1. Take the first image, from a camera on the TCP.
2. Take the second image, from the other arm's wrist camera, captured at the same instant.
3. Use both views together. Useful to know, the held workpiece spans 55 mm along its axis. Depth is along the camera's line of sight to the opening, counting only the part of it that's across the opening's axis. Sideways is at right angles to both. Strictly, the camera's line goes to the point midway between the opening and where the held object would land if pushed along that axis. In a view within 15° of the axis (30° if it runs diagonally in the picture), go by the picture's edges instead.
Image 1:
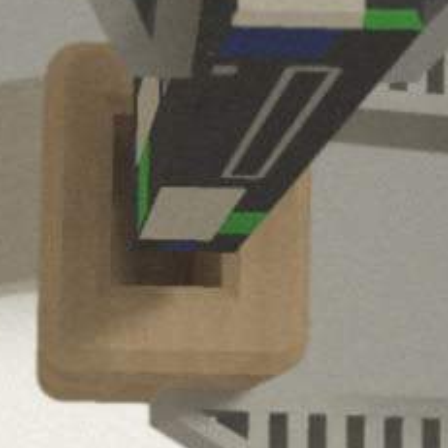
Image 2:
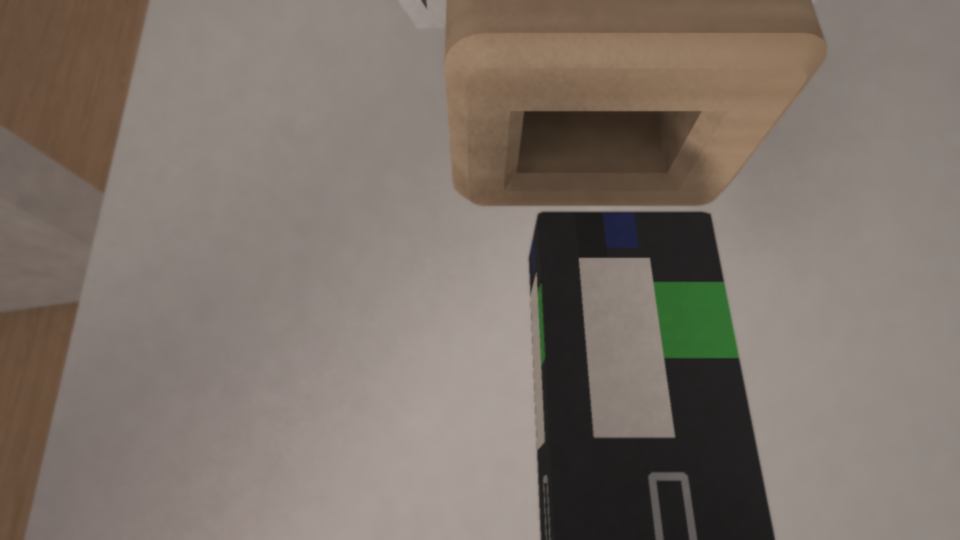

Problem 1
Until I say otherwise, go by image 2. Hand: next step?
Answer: It's lined up and straight, so guide it straight in.
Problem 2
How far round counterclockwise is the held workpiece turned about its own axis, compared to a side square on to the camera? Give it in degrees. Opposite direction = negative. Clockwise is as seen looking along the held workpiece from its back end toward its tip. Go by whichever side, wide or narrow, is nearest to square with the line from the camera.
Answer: -15
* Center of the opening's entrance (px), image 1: x=169, y=196
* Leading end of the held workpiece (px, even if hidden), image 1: x=183, y=167
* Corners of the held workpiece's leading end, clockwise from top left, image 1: x=138, y=87, x=231, y=88, x=228, y=248, x=135, y=246
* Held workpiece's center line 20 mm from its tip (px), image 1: x=216, y=97
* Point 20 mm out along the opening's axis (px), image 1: x=197, y=138
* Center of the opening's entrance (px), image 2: x=603, y=155
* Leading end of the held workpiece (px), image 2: x=611, y=232
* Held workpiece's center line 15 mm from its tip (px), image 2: x=626, y=358
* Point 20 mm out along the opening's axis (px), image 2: x=620, y=306
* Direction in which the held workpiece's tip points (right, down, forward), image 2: [0.00, -0.91, 0.41]
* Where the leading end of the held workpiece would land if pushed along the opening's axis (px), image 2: x=603, y=155
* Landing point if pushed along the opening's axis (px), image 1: x=169, y=196
